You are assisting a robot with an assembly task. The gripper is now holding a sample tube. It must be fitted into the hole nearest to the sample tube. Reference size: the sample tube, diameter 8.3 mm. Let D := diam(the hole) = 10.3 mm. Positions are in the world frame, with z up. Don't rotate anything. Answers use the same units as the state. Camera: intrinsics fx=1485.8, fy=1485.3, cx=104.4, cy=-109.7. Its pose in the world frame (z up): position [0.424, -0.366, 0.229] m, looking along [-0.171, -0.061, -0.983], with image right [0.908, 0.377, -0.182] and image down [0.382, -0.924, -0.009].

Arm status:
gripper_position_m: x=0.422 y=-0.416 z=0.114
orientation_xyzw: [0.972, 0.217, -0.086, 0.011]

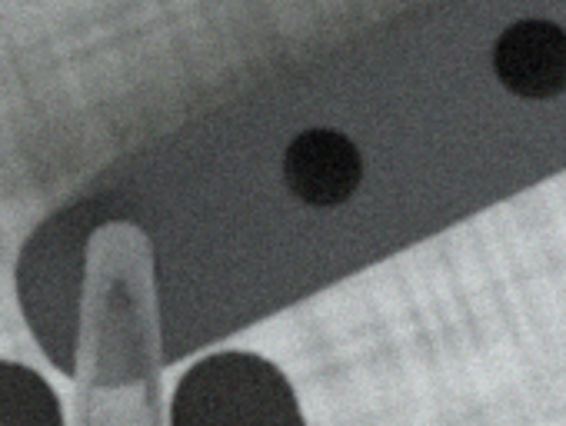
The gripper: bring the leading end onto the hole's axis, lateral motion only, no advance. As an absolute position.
x=0.422 y=-0.420 z=0.114
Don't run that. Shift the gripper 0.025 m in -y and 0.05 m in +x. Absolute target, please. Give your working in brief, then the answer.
Now at x=0.422 y=-0.416 z=0.114
Move by x=0.050 y=-0.025 z=0.000
x: 0.422 + 0.050 = 0.472
y: -0.416 - 0.025 = -0.441
z: 0.114 + 0.000 = 0.114
Answer: x=0.472 y=-0.441 z=0.114
